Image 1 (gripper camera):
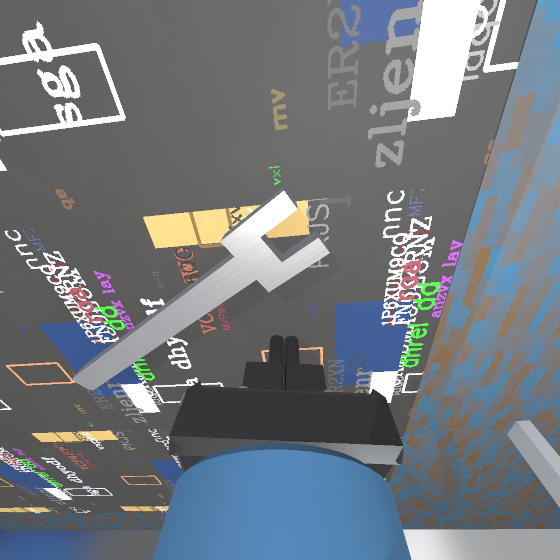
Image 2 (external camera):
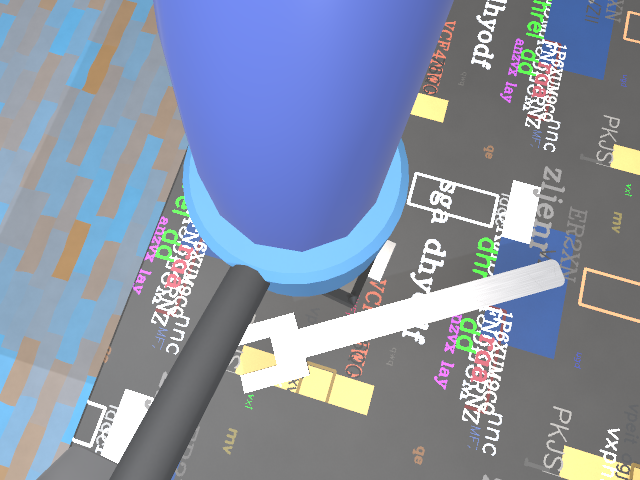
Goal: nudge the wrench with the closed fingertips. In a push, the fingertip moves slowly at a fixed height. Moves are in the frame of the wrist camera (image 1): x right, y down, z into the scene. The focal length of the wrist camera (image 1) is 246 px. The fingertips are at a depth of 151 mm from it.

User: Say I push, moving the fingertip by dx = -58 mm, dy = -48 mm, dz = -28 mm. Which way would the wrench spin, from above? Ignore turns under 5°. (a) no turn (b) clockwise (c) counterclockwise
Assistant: c
